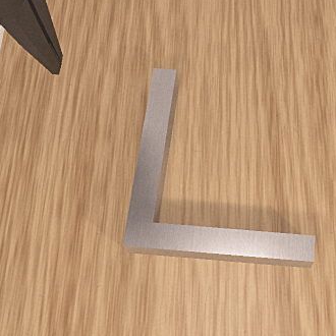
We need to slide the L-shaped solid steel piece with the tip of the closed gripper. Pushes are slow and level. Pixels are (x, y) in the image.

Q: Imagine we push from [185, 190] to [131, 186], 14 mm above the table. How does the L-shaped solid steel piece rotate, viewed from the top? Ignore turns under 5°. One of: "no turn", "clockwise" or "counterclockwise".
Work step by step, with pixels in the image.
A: In the image, it goes mostly left.
The center of mass is at [187, 194].
The push's line passes through the center of mass.
Pushing left, through the center of mass, slides it with almost no turn.
Answer: no turn
